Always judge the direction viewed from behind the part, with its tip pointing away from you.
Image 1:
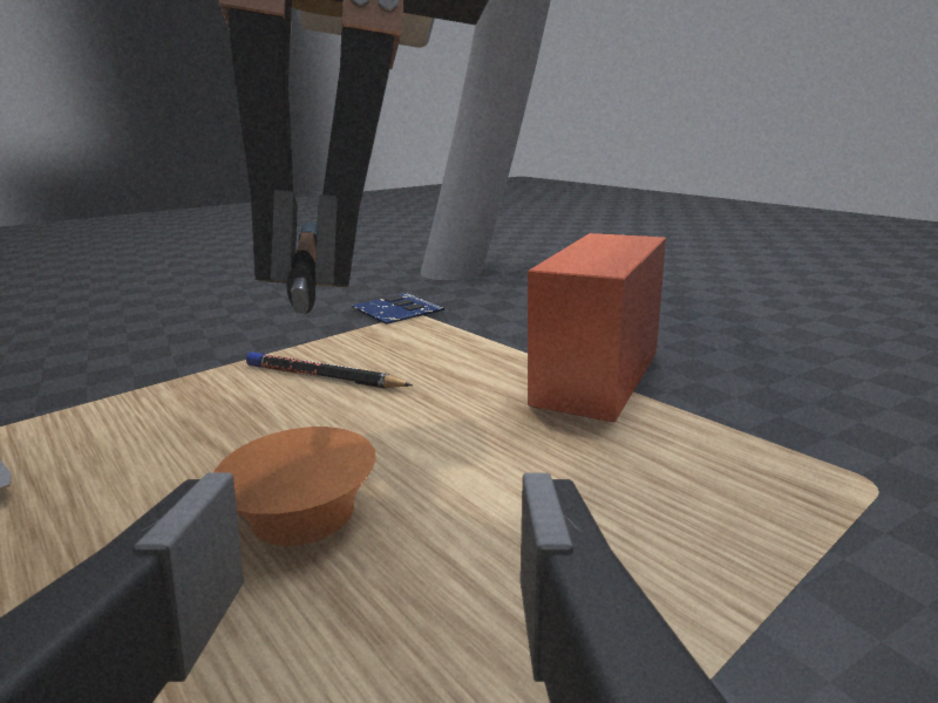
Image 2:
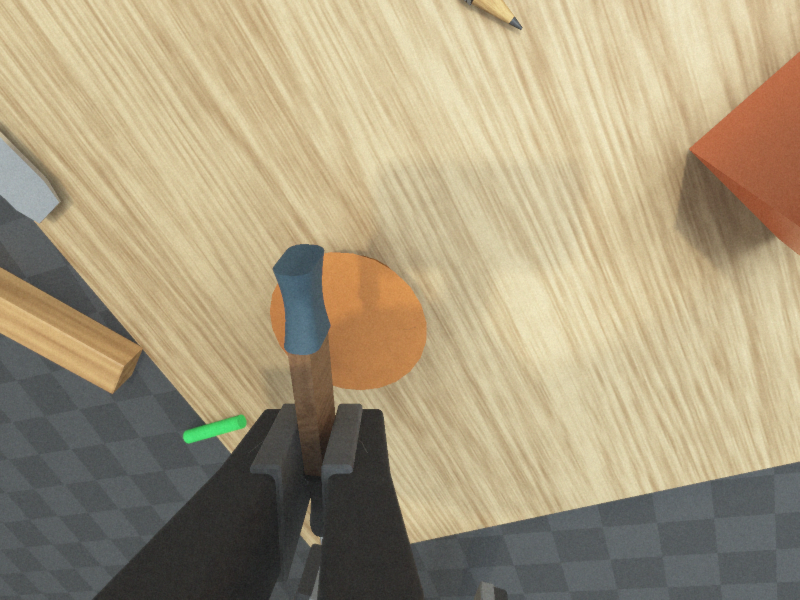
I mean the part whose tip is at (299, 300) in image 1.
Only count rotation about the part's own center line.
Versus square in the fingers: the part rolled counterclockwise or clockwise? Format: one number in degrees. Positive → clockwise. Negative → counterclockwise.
9.2

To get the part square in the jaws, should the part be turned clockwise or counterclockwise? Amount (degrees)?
9.2° counterclockwise
